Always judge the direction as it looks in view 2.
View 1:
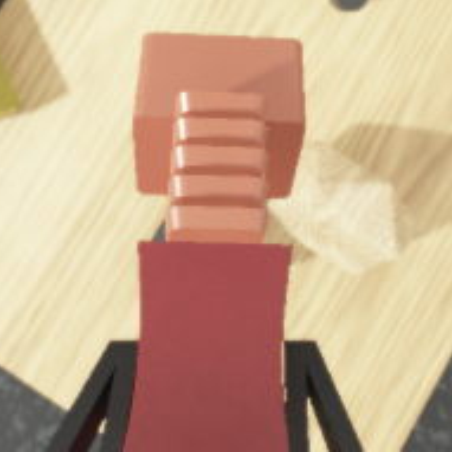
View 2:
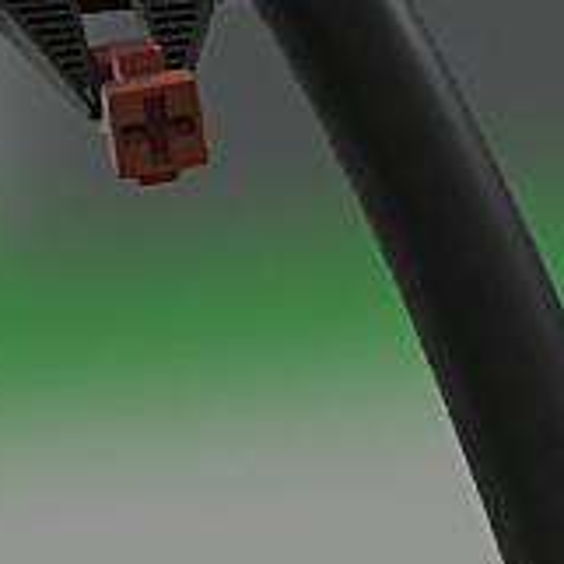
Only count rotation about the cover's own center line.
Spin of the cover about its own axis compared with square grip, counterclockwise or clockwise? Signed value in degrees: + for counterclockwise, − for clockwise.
5.0
